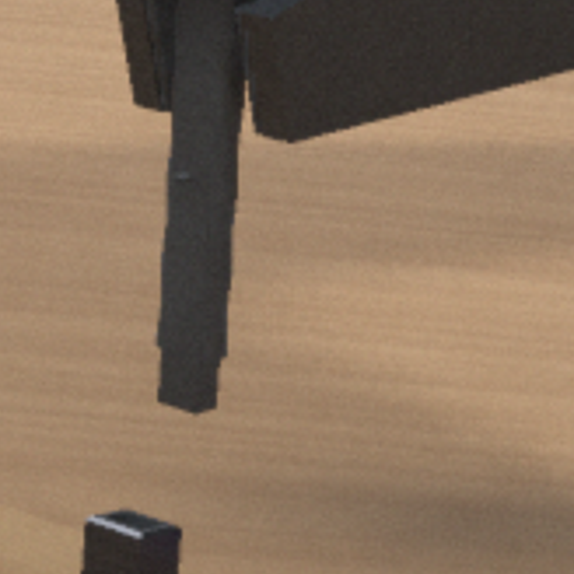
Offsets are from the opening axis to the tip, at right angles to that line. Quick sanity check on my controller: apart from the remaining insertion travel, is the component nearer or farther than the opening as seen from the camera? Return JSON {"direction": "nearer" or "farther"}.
{"direction": "farther"}
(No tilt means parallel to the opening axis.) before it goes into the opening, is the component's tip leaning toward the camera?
no
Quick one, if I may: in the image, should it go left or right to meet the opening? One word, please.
left
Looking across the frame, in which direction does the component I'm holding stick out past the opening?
To the right.
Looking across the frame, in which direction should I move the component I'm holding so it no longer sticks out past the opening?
To the left.
